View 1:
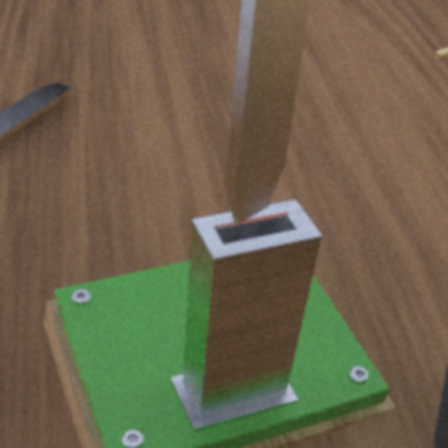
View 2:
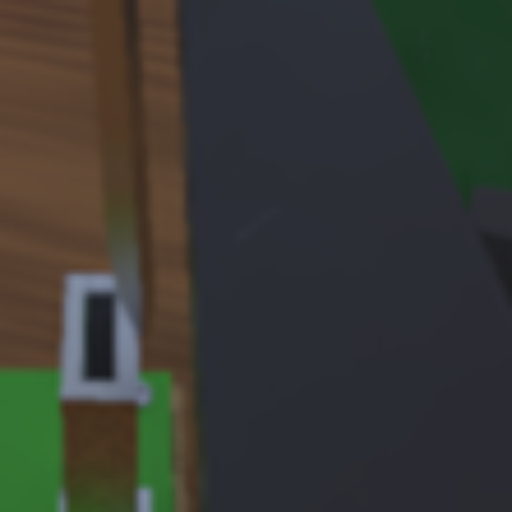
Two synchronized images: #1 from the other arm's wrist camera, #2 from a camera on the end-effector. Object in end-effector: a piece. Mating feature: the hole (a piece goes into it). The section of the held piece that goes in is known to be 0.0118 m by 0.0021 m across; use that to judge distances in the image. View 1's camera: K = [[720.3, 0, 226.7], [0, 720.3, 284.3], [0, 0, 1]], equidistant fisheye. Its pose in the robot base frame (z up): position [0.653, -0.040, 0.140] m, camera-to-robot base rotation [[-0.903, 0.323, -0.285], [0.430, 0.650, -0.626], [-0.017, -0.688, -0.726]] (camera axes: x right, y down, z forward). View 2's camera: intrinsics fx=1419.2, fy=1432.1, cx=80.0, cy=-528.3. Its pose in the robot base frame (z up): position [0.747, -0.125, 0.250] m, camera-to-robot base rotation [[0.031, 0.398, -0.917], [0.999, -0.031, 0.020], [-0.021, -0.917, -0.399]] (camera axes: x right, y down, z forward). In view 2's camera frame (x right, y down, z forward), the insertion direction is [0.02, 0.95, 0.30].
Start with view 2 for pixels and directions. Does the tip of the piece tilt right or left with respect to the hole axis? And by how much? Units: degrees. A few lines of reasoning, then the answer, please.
Tip at [133, 318]
30 mm back along its center line: [121, 138]
If it were straight, that would be at [131, 141]
The difference has a component of 9.9 px left
At about 7.52 px/mm, that's 9.9 / 7.52 = 1.3 mm
Its back end leans asin(1.3 / 30) = 2° that way, so its tip points right
Answer: 2° right

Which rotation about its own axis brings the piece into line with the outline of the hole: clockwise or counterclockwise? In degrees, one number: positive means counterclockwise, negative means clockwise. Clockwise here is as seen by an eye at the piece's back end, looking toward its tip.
-24

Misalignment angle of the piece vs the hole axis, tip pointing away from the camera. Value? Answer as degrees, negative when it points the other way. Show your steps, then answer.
Tip at [133, 318]
30 mm back along its center line: [121, 138]
If it were straight, that would be at [131, 141]
The difference has a component of 3.3 px away from the camera
At about 5.66 px/mm, that's 3.3 / 5.66 = 0.6 mm
Its back end leans asin(0.6 / 30) = 1° that way, so its tip points towards the camera
Answer: -1

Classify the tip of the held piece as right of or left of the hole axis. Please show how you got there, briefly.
Tip at [133, 318], hole at [100, 334]
Gap along the axis ≈ 7.5 mm
Pushed straight in, it lands at [133, 360]
Its miss has a component of 32.8 px right
Scale that way ≈ 7.04 px/mm
Offset = 32.8 / 7.04 = 4.7 mm
Answer: right

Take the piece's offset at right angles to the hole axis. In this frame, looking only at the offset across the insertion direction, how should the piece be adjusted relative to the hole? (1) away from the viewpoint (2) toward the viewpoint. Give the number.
1

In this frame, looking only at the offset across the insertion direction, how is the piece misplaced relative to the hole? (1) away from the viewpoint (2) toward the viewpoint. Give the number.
2
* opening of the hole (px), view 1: [257, 227]
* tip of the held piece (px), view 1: [251, 214]
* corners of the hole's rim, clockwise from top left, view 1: [215, 227], [287, 213], [297, 227], [224, 242]
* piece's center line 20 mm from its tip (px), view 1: [264, 103]
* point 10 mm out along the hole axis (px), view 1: [263, 180]
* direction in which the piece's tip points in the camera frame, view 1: [-0.08, 0.75, 0.66]
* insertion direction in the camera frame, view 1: [-0.08, 0.71, 0.70]
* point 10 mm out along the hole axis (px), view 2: [99, 279]
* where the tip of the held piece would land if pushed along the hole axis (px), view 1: [246, 249]

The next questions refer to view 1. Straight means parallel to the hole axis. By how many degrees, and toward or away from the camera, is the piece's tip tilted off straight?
3 degrees, toward the camera.

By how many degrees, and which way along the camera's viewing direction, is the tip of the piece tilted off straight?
3° toward the camera
